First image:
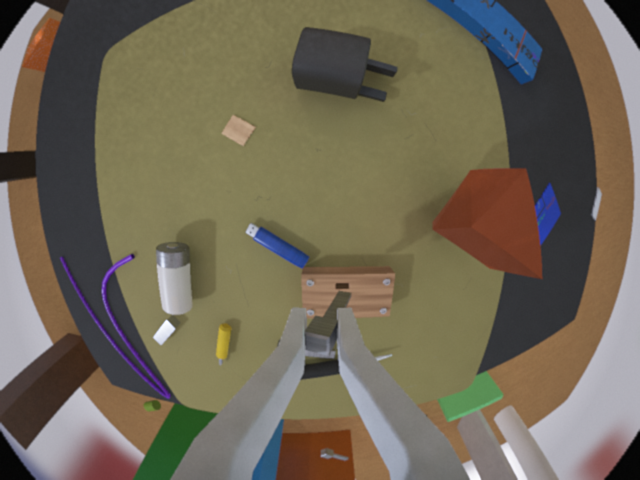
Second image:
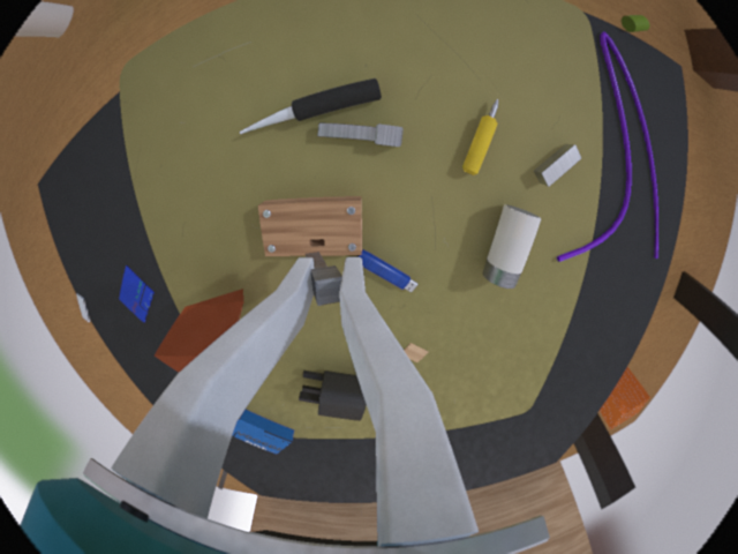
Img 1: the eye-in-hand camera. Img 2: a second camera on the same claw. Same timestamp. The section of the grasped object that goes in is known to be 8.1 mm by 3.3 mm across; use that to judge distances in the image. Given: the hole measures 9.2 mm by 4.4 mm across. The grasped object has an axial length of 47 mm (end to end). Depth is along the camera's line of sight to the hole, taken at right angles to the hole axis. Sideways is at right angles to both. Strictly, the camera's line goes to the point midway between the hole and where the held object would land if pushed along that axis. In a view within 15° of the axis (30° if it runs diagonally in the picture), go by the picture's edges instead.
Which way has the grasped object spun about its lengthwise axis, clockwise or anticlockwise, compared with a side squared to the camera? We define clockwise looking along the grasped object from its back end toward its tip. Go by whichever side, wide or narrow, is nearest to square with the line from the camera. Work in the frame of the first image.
Anticlockwise

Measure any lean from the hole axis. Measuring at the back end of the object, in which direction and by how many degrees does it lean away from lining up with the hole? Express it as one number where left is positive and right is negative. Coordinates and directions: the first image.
+20°

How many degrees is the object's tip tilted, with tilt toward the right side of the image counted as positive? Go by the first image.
20°

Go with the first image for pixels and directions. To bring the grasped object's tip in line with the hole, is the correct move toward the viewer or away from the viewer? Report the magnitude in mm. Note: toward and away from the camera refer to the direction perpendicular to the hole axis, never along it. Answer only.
Away, 2 mm
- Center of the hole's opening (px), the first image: [342, 286]
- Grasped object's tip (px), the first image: [344, 293]
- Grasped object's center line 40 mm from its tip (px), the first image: [321, 335]
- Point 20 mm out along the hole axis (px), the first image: [345, 301]
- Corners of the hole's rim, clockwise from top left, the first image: [335, 283], [349, 283], [349, 289], [335, 289]
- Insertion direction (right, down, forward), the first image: [0.01, -0.24, 0.97]
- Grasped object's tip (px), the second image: [312, 255]
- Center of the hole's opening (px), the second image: [316, 242]
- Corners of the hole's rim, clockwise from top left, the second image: [309, 239], [324, 239], [324, 246], [309, 246]
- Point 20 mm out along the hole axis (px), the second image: [310, 256]
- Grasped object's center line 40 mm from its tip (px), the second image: [327, 285]
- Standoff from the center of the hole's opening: 14 mm
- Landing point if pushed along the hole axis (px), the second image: [317, 245]
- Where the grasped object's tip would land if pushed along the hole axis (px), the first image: [342, 283]

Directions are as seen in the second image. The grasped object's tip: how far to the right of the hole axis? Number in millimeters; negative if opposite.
1

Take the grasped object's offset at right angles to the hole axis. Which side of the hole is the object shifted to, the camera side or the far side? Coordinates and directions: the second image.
The far side, 2 mm.

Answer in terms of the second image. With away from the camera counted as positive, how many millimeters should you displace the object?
-2 mm

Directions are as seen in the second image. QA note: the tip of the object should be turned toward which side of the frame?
Right
